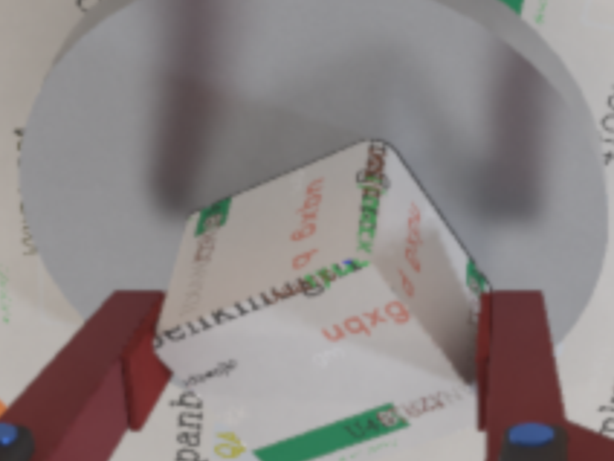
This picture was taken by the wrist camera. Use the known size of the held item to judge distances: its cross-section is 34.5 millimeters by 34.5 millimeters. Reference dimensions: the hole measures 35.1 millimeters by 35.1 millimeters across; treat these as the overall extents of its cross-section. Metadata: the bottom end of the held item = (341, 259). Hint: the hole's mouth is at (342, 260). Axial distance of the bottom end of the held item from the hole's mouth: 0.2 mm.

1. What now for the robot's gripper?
It's lined up and straight, so slide it straight in.
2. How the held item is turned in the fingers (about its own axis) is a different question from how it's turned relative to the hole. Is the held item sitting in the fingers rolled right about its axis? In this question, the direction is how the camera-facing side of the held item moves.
No
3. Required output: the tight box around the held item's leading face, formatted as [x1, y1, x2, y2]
[177, 132, 497, 368]
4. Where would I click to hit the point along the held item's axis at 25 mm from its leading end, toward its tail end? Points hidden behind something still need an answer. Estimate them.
(323, 381)
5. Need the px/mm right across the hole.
6.8
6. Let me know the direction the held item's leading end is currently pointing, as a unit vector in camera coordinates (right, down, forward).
[0.01, -0.70, 0.71]
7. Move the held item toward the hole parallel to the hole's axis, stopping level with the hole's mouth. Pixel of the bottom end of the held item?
(341, 259)
